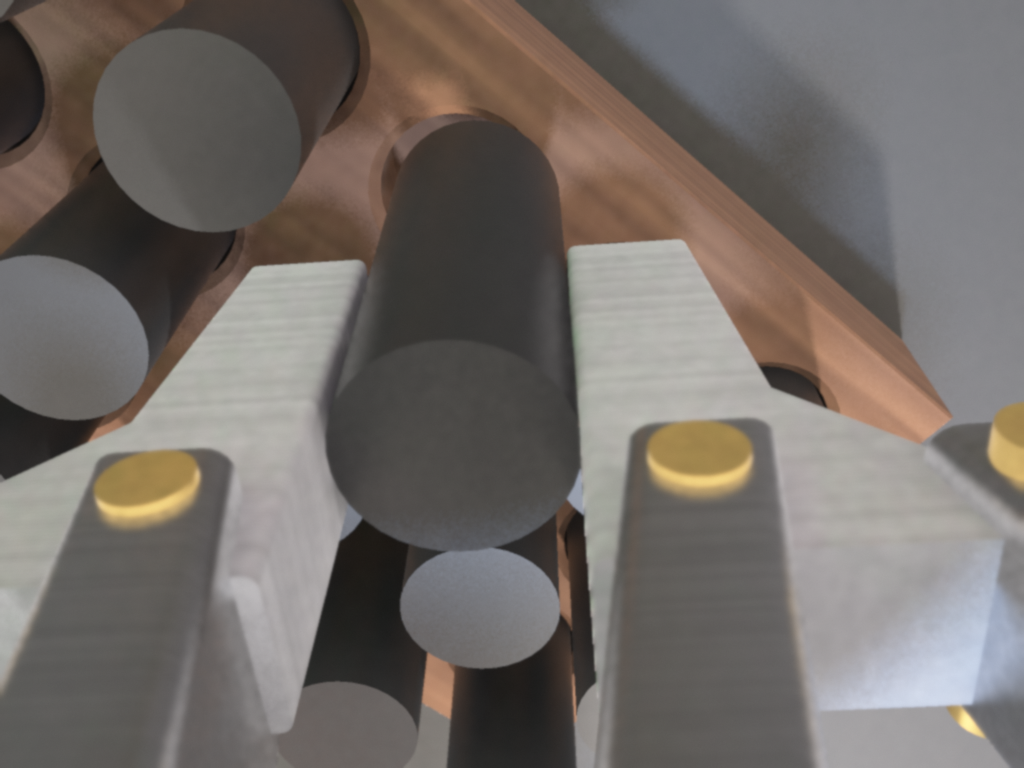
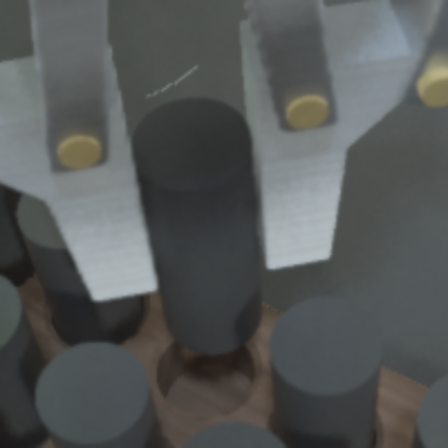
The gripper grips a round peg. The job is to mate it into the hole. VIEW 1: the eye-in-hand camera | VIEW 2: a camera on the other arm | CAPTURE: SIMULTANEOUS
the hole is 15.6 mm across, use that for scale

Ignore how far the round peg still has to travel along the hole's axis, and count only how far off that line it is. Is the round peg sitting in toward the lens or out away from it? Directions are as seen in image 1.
in

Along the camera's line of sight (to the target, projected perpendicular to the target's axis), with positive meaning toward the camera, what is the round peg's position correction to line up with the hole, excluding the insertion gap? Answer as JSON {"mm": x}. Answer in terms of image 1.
{"mm": -4}

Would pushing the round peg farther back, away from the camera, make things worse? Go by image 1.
No

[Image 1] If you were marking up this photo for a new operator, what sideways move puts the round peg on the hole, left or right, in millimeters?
Left, 2 mm

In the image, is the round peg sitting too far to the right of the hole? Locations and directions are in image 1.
Yes
